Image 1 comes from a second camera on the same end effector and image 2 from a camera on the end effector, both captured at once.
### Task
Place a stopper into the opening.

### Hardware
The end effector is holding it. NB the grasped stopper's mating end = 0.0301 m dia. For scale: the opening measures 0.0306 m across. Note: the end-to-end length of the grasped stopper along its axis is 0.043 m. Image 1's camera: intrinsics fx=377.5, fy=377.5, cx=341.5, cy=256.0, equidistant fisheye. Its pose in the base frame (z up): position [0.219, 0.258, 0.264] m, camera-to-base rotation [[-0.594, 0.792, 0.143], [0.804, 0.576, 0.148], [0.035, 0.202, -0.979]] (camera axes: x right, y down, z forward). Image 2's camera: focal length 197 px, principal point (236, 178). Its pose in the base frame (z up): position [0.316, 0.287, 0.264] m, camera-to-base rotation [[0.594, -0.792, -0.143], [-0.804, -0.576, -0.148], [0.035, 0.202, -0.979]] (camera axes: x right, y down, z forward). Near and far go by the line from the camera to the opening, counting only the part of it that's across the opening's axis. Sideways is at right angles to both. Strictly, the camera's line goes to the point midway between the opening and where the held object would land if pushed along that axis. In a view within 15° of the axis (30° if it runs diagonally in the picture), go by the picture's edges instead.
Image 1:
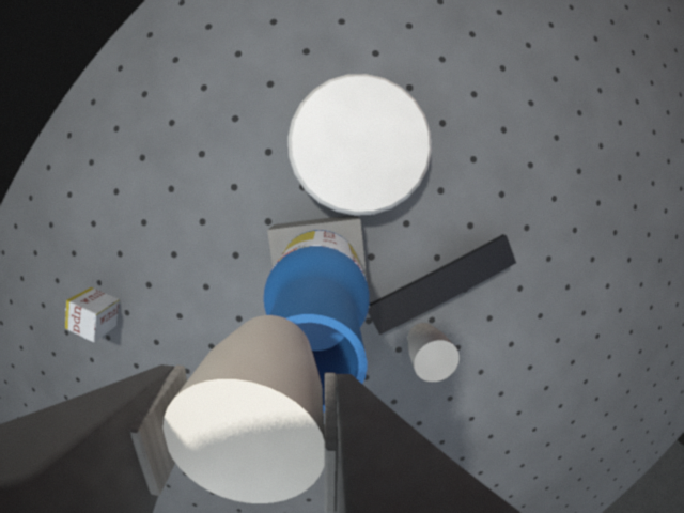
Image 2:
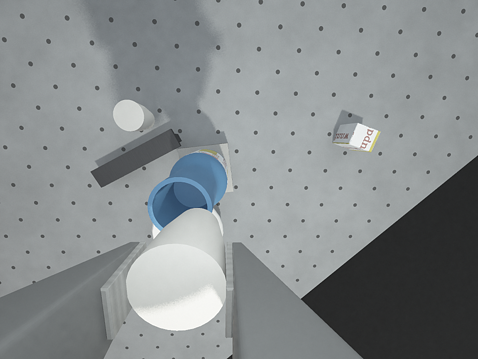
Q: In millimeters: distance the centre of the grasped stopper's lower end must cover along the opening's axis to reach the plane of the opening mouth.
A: 7.3 mm

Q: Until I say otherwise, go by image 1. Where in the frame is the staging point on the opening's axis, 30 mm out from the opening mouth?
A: (305, 424)

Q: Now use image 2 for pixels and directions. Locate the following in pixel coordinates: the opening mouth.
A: (180, 208)

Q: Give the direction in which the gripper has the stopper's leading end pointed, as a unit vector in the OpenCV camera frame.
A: [-0.03, -0.20, 0.98]

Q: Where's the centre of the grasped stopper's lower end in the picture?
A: (197, 228)

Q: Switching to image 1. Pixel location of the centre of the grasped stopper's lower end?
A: (271, 352)

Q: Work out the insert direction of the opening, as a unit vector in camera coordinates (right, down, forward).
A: [-0.03, -0.20, 0.98]

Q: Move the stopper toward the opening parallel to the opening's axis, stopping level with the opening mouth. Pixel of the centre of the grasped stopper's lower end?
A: (274, 342)

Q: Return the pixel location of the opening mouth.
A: (310, 367)

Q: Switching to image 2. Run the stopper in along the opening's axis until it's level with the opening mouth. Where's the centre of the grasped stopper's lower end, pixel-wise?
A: (199, 222)

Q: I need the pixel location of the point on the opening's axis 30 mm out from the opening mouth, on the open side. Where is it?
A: (162, 234)

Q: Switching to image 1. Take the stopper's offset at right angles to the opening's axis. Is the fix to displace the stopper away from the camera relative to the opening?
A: Yes

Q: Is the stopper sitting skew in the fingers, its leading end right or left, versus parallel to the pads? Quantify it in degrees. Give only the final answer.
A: 0 deg

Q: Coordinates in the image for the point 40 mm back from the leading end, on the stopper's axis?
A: (244, 439)
